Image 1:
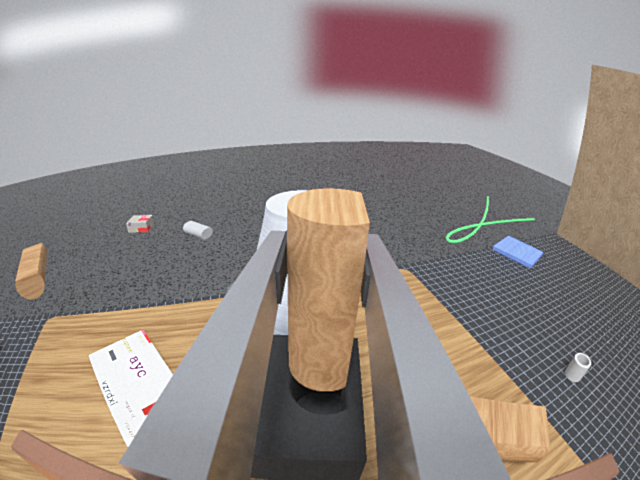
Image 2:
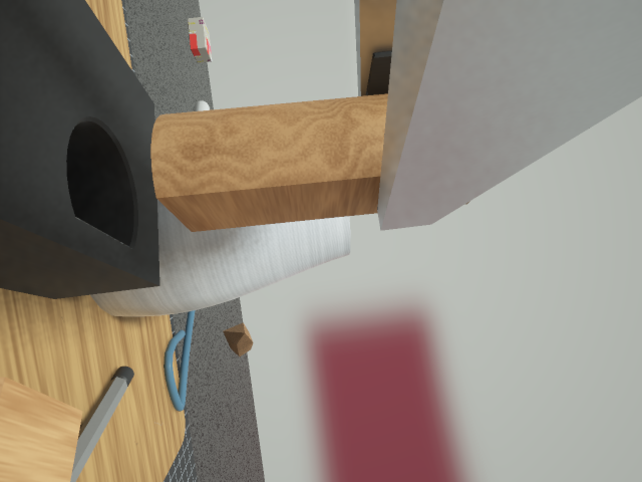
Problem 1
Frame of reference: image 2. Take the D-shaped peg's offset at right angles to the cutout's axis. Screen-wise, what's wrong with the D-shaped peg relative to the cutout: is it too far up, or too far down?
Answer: It's too far up on the screen.
